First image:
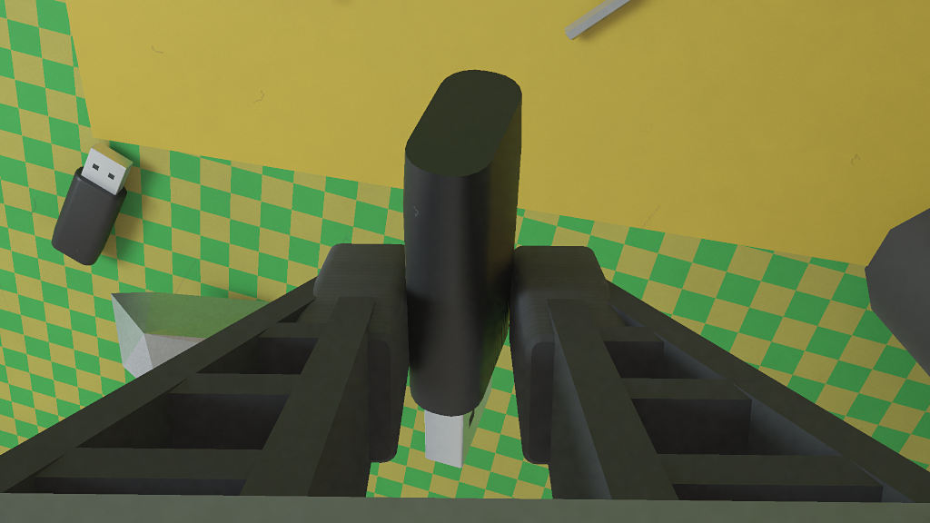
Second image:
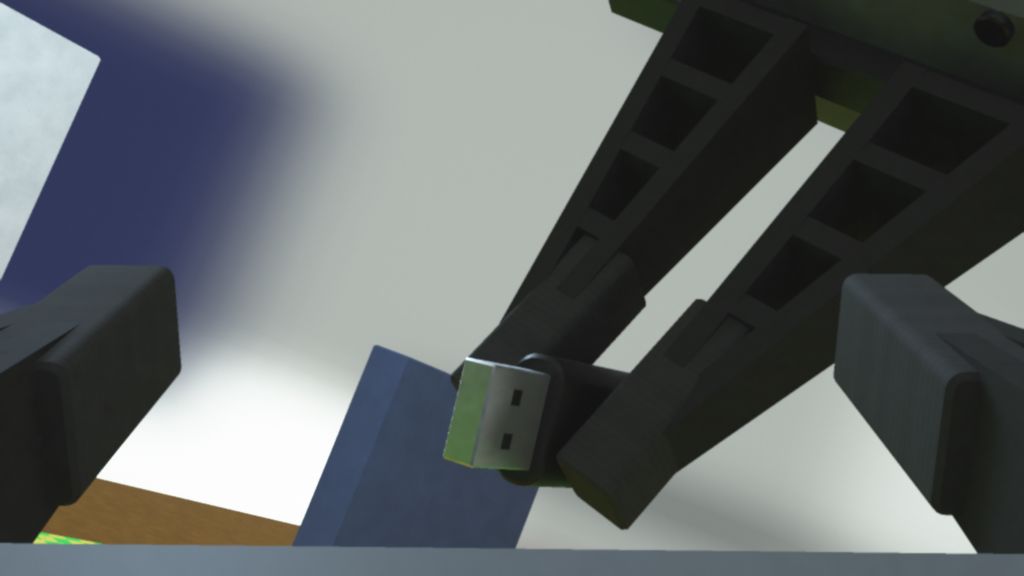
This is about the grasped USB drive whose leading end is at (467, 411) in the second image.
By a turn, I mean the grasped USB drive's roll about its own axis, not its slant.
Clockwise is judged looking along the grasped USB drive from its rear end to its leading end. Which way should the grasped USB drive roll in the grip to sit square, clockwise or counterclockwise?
counterclockwise
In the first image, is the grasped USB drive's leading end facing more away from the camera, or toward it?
away
